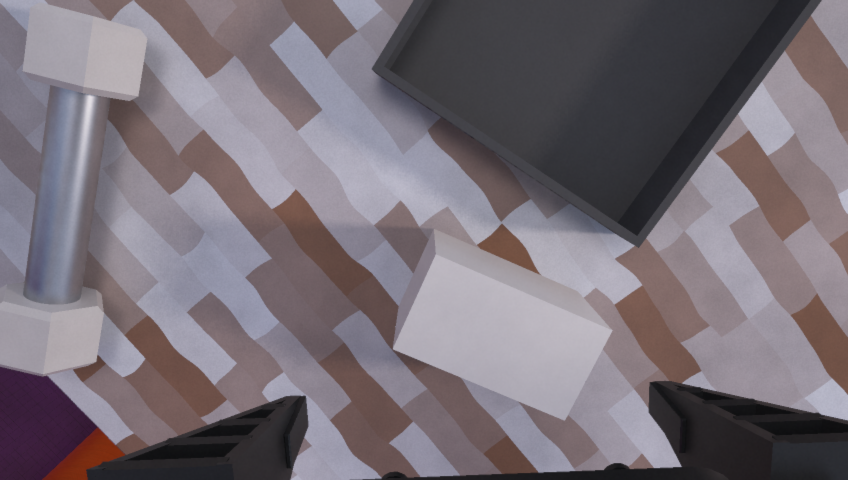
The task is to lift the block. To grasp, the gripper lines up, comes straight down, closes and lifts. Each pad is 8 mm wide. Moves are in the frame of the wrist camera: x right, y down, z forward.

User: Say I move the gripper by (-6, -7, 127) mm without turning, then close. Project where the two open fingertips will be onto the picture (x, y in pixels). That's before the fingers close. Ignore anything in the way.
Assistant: (348, 317) and (532, 310)

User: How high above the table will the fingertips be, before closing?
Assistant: 39 mm

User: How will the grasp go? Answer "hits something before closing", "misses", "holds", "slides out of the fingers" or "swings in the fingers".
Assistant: hits something before closing

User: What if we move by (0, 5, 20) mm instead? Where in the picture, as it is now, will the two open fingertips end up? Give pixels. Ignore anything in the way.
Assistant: (322, 408) and (622, 396)

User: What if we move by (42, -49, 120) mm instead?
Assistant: (453, 225) and (643, 217)

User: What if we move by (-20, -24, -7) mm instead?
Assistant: (219, 317) and (575, 302)

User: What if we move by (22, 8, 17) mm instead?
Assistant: (399, 423) and (706, 411)
